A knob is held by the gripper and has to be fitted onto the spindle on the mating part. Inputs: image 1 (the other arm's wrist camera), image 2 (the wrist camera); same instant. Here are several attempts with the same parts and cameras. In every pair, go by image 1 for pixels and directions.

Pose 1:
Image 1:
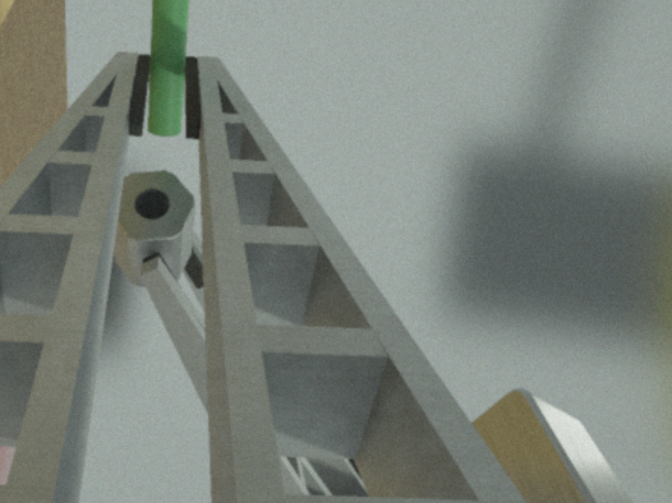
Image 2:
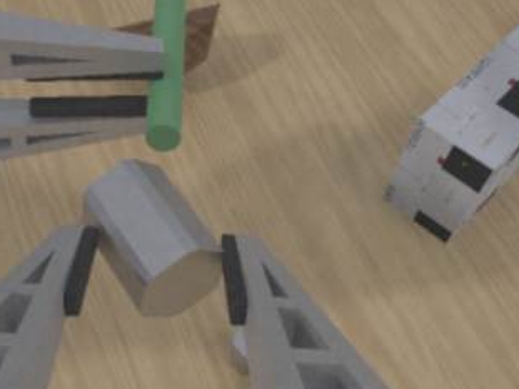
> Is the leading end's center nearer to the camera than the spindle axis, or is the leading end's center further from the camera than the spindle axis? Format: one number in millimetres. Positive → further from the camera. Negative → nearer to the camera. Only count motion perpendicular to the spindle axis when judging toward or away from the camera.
-7.0

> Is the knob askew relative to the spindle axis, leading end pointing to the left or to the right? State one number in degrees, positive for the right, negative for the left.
-2
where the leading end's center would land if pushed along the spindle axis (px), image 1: x=154, y=143

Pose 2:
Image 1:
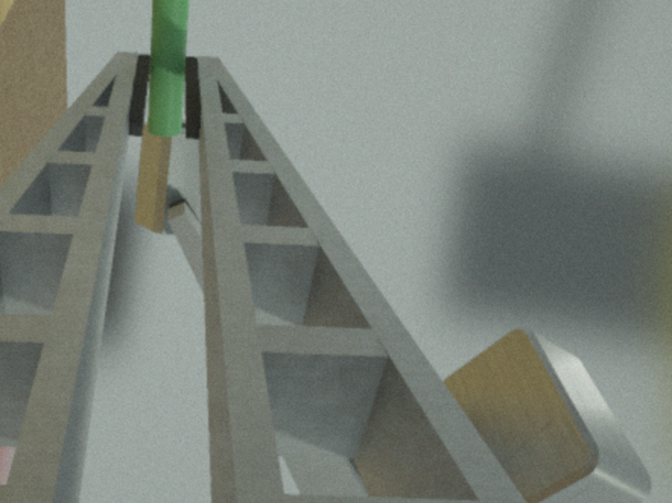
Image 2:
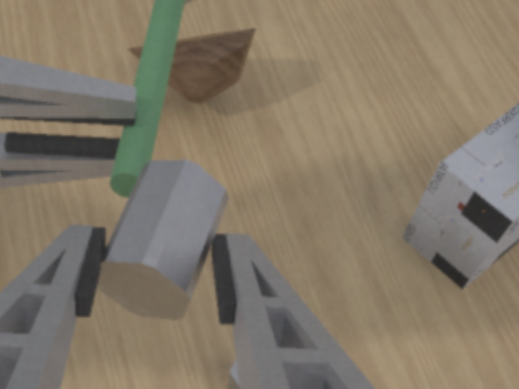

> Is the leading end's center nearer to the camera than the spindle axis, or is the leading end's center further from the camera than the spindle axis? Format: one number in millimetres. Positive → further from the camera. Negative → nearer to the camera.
11.0

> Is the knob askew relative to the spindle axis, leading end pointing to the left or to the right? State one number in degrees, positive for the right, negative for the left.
2
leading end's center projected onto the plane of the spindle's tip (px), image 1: x=183, y=113

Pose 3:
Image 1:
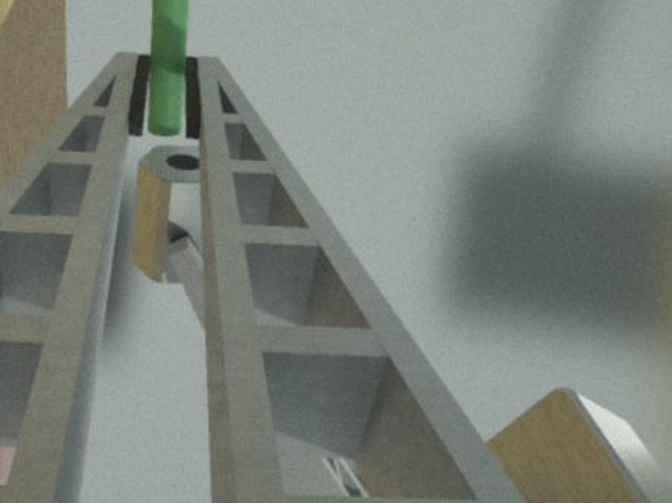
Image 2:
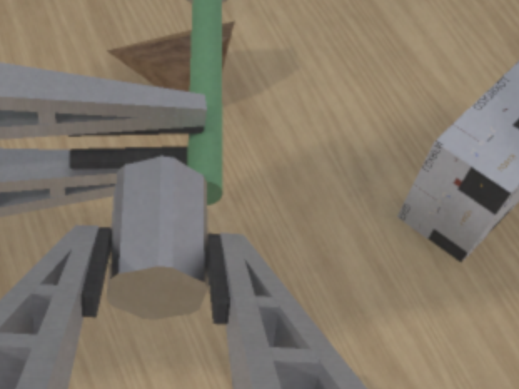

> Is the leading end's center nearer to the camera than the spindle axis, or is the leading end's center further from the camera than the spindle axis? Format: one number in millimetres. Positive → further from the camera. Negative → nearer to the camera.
-8.5

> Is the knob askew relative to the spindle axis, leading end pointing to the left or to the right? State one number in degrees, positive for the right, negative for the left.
2
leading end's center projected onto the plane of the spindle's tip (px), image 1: x=185, y=148

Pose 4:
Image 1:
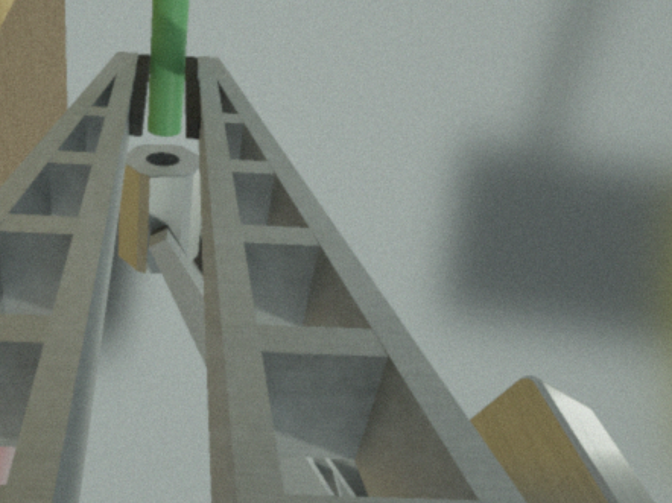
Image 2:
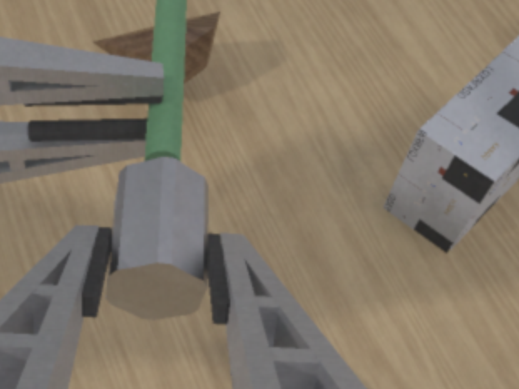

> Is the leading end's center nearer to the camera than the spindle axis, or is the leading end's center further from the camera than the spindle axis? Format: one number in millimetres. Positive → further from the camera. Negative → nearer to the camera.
0.0

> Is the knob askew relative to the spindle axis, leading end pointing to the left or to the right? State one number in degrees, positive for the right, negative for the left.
0
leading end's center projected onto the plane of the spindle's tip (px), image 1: x=164, y=130

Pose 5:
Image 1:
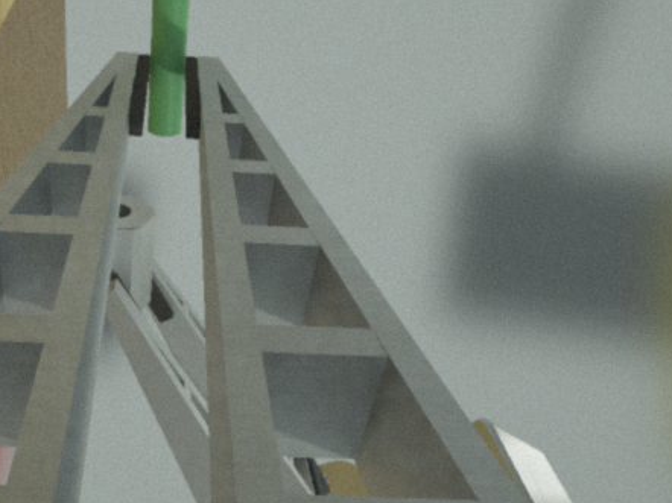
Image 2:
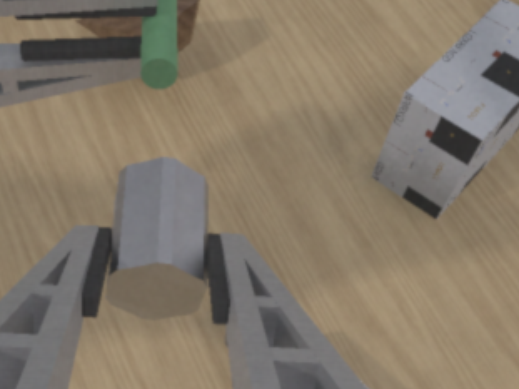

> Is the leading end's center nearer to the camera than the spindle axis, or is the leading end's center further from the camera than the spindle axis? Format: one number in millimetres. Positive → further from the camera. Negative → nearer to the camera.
1.2

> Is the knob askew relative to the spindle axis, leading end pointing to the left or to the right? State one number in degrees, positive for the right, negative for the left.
1
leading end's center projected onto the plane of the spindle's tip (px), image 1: x=116, y=126

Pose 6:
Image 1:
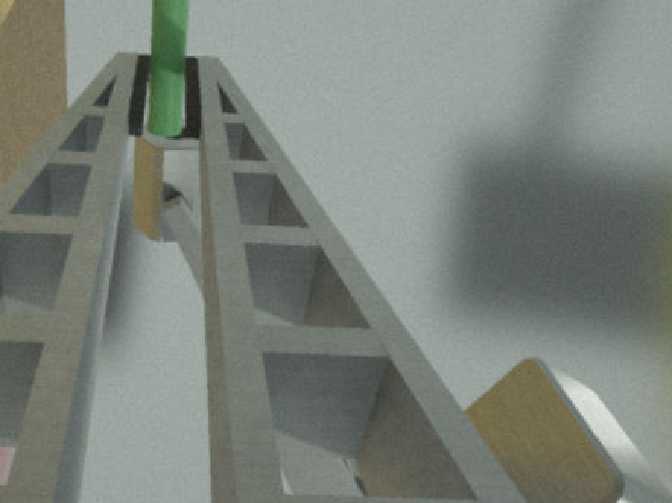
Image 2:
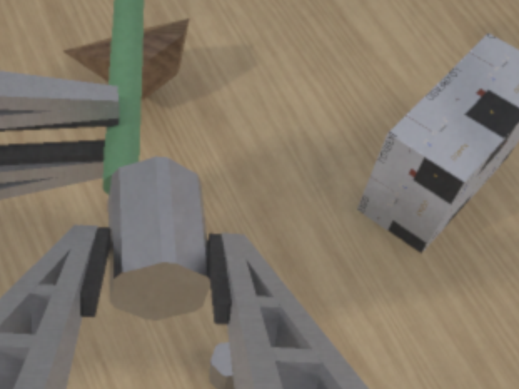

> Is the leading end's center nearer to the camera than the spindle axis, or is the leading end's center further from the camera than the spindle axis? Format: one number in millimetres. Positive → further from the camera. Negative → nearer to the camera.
6.3

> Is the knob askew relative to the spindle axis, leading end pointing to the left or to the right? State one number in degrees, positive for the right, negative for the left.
0
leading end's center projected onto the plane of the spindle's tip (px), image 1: x=176, y=120
